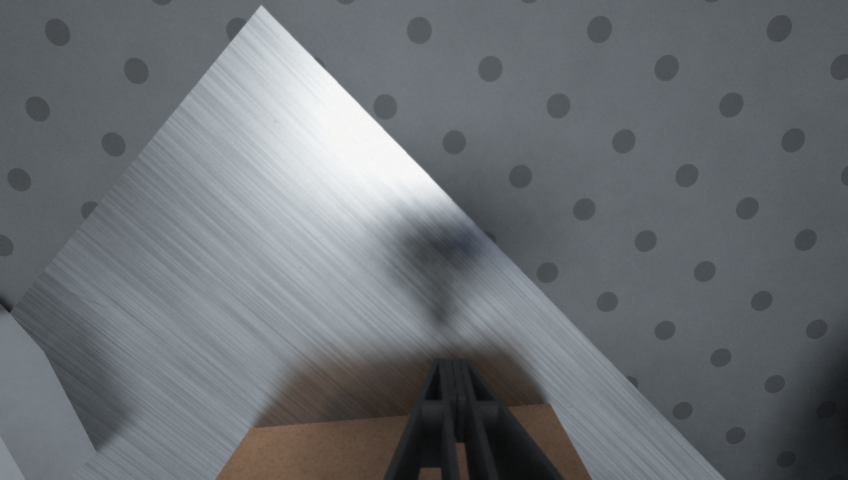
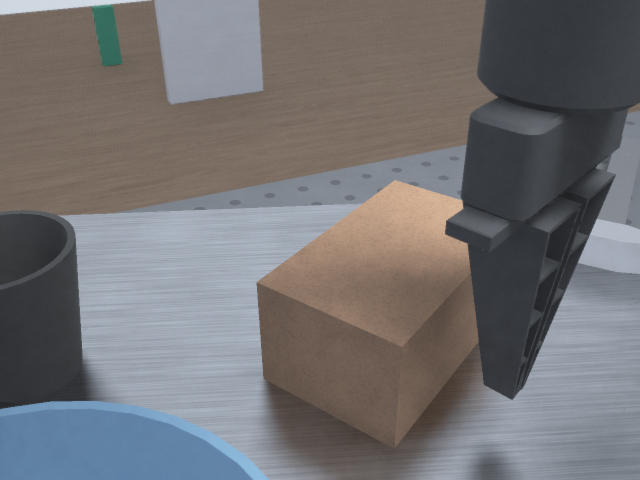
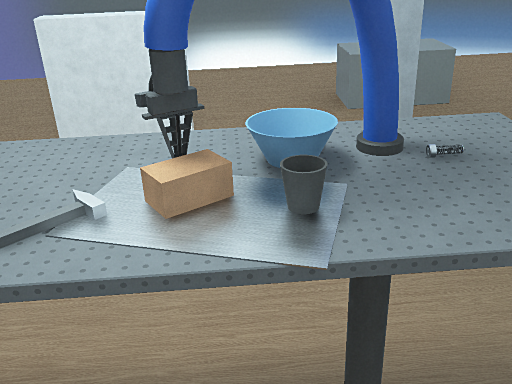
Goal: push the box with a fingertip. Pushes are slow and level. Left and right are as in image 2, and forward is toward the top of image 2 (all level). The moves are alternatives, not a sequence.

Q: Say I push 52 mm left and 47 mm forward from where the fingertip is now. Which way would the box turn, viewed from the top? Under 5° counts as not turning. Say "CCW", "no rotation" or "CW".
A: CW

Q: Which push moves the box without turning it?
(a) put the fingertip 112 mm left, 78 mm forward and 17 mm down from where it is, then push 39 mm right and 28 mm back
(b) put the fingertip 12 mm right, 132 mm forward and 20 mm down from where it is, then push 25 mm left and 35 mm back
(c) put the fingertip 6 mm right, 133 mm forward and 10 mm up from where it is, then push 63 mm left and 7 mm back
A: (b)

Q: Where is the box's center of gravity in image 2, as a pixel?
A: (394, 296)

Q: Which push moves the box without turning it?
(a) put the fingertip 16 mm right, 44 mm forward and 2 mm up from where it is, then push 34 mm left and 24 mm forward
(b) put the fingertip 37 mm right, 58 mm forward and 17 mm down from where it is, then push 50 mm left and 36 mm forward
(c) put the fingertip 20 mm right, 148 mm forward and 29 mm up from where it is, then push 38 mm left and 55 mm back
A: (c)

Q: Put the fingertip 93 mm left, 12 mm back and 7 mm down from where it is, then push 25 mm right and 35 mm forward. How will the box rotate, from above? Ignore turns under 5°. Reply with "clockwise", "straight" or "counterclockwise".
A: straight

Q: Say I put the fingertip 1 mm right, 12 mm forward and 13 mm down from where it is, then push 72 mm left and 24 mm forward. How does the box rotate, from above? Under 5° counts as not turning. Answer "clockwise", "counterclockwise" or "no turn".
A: clockwise
